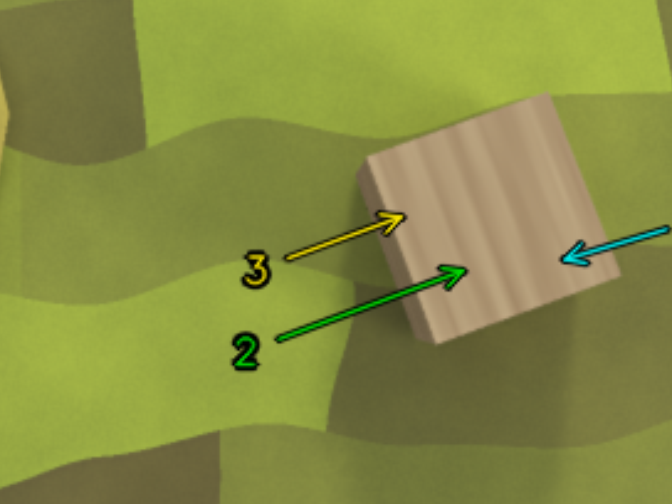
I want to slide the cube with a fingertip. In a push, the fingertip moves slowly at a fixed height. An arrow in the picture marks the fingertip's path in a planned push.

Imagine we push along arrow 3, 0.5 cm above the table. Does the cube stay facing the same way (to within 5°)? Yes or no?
No
